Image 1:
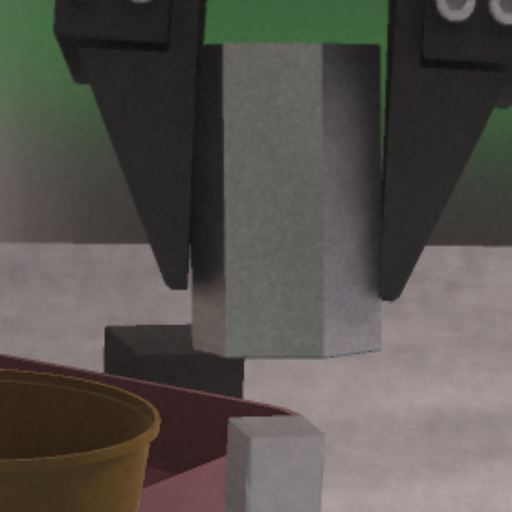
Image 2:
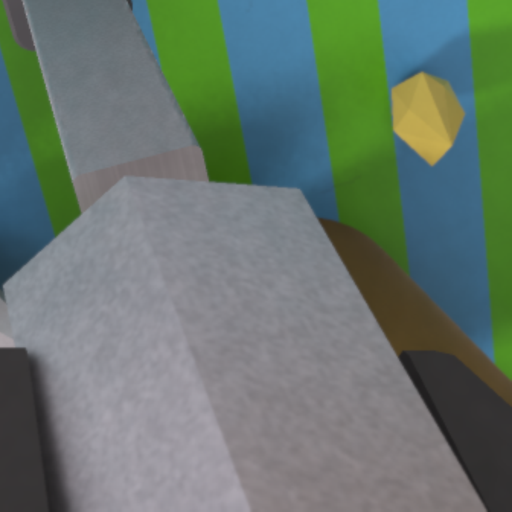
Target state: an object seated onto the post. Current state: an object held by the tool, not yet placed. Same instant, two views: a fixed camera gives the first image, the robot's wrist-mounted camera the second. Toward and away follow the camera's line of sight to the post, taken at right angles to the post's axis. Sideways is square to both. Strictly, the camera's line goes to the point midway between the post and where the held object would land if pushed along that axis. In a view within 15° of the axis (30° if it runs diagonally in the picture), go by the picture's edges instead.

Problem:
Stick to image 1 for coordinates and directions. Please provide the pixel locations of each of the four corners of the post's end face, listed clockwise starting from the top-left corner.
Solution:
[226, 417], [302, 415], [327, 435], [249, 438]

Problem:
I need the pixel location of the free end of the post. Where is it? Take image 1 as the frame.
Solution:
[276, 426]

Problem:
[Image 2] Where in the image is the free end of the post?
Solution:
[148, 212]

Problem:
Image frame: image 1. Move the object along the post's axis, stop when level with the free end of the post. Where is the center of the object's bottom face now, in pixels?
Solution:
[282, 426]

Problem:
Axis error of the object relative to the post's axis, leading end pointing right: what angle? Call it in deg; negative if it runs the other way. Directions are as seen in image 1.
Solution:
3.4

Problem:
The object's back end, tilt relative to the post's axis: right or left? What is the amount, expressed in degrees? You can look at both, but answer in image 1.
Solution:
left, 3.4°

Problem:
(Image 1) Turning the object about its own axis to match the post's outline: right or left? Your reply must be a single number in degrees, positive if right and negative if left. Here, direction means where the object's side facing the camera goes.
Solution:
-4.5

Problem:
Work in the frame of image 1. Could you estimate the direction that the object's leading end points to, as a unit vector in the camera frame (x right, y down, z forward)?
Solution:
[0.00, 0.99, 0.12]

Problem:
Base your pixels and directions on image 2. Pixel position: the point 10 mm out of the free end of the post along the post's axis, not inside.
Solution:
[172, 275]

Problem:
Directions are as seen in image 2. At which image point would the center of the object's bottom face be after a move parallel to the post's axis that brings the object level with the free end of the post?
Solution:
[138, 211]

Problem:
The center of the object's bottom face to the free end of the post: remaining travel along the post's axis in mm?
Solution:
12.5 mm

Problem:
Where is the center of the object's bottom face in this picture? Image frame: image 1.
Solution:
[286, 350]

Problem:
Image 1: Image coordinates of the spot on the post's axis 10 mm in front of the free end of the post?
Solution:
[279, 365]

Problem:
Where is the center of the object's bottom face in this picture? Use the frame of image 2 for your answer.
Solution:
[167, 292]

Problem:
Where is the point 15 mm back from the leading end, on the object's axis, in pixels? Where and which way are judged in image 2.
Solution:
[221, 436]

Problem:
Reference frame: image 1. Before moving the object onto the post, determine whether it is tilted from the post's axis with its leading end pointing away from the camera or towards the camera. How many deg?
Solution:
towards, 7.1°
